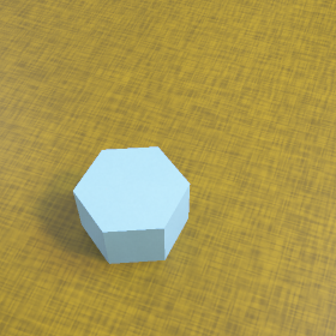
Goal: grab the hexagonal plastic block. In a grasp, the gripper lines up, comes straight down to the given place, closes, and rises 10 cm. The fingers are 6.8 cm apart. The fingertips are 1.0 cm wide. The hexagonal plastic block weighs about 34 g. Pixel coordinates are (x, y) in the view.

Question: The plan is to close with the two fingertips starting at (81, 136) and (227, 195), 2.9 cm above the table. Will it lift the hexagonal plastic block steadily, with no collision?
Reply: No
